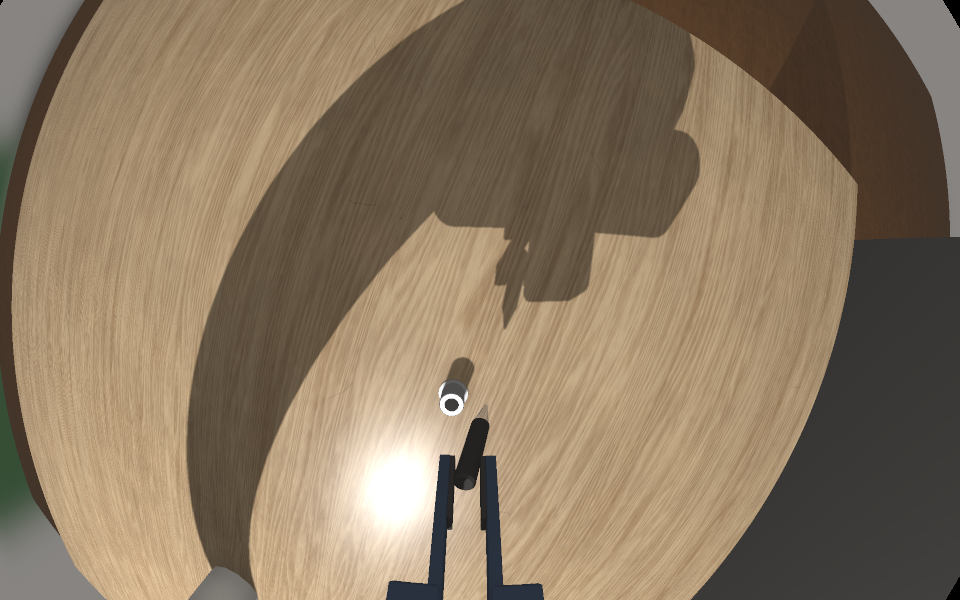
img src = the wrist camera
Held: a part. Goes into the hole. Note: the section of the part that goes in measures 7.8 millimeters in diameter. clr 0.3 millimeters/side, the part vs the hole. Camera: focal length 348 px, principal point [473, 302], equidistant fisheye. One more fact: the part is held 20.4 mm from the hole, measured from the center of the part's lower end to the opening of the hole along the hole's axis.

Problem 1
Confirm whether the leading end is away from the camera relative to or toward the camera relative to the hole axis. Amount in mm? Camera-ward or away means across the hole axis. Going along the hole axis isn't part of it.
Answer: toward, 8.4 mm

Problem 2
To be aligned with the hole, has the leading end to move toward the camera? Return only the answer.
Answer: no

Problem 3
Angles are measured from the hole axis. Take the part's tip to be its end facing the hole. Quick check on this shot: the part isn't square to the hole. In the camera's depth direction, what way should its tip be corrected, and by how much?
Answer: Away from the camera, 8.4°

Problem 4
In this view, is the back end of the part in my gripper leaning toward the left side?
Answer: Yes

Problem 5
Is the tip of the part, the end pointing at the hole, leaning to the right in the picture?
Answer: Yes

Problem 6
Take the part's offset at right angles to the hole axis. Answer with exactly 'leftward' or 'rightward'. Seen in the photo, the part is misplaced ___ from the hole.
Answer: rightward
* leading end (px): [485, 405]
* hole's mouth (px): [451, 404]
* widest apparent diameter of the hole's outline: 14 px
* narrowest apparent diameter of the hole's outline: 13 px
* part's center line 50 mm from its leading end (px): [468, 466]
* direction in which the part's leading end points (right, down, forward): [0.17, -0.22, 0.96]
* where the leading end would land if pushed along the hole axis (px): [484, 392]
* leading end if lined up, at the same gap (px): [449, 419]
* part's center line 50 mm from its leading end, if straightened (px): [490, 453]
